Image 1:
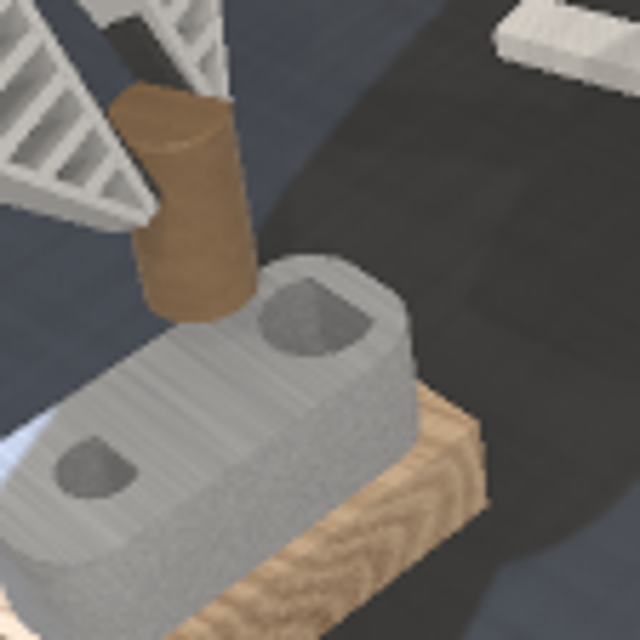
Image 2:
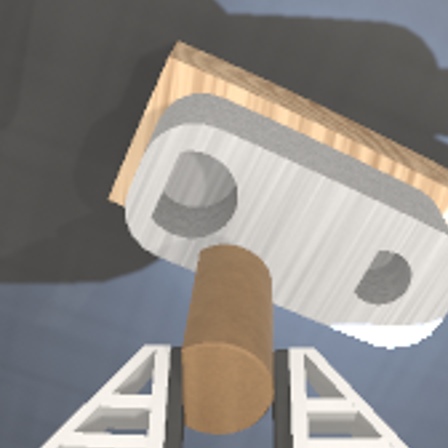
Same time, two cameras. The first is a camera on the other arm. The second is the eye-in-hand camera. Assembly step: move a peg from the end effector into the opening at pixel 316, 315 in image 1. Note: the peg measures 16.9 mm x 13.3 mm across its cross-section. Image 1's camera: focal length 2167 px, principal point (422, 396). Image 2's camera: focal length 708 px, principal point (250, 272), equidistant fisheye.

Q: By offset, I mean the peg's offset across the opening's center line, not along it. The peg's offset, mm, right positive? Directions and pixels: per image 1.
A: -15.6 mm

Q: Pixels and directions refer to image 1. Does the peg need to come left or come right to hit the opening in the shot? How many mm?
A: Right, 15.6 mm

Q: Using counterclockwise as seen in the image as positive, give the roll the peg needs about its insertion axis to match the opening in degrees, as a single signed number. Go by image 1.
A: -24

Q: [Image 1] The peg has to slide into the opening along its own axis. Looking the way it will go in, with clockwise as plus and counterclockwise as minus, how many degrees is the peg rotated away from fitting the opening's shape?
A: -24°
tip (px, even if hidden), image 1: (202, 286)
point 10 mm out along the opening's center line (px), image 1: (308, 265)
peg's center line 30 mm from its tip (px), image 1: (170, 122)
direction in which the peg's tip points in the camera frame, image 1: [0.07, 0.71, 0.70]
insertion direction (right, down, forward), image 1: [0.09, 0.70, 0.71]
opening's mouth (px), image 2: (190, 195)
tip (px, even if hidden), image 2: (226, 284)
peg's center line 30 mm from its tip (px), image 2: (216, 383)
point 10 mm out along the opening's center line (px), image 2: (186, 217)
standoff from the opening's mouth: 8.1 mm
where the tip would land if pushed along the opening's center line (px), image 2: (227, 263)
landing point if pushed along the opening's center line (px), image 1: (211, 327)
